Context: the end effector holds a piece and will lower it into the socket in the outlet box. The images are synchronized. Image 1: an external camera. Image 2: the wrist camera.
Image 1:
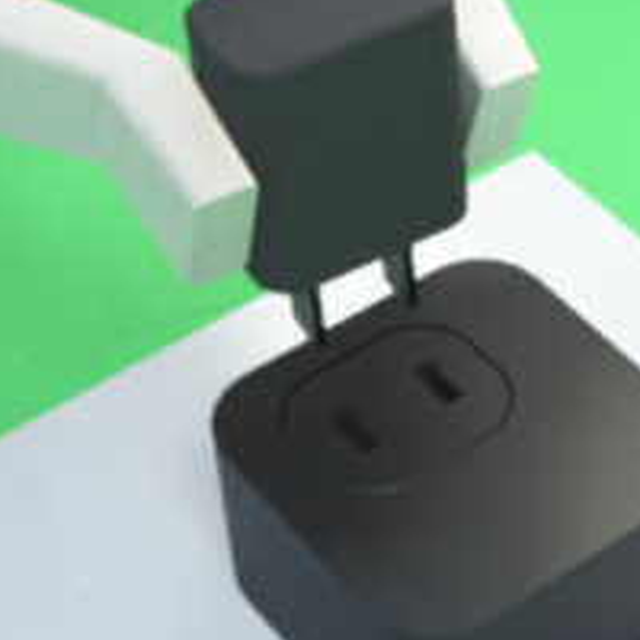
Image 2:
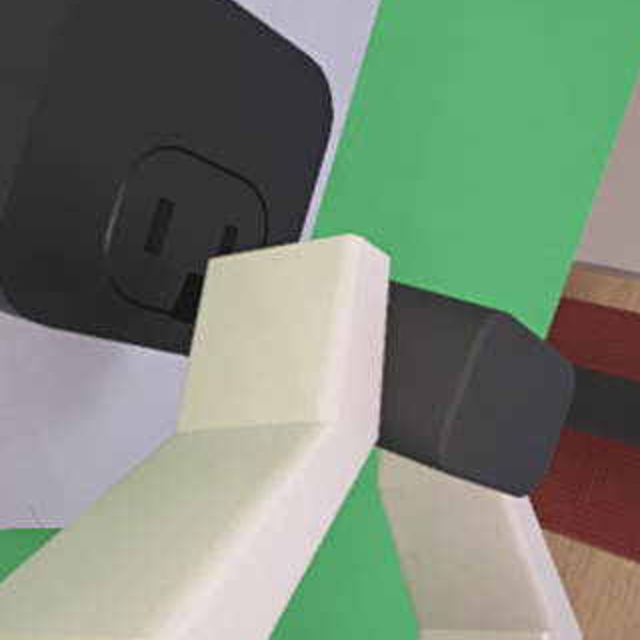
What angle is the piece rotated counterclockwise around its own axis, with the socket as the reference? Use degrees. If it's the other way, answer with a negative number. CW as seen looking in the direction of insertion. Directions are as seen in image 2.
-6.6

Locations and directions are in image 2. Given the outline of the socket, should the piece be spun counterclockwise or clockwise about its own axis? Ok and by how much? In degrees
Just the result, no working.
Counterclockwise, 6.6°
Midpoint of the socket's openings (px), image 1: (396, 406)

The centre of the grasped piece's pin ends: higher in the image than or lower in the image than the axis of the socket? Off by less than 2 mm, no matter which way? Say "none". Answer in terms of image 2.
Lower

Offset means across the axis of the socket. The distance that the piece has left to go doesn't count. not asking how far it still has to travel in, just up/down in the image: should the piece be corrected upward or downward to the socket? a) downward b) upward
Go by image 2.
b
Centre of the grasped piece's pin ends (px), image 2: (214, 311)
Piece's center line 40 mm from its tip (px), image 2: (460, 394)
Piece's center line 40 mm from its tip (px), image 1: (325, 54)
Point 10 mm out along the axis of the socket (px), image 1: (392, 350)

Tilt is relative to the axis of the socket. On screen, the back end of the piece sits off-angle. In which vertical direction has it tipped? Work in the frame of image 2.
Down

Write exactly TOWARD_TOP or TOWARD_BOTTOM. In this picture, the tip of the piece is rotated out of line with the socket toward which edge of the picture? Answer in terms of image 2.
TOWARD_TOP
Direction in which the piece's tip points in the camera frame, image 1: [0.05, 0.71, 0.70]
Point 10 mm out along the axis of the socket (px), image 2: (245, 251)
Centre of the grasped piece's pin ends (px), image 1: (356, 313)
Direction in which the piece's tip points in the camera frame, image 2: [-0.84, -0.25, 0.48]
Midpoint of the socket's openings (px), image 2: (194, 239)
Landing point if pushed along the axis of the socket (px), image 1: (360, 361)
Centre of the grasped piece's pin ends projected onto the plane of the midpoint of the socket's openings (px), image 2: (170, 298)

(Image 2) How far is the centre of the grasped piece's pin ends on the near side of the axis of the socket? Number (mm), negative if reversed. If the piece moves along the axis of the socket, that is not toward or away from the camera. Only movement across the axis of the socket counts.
1.3
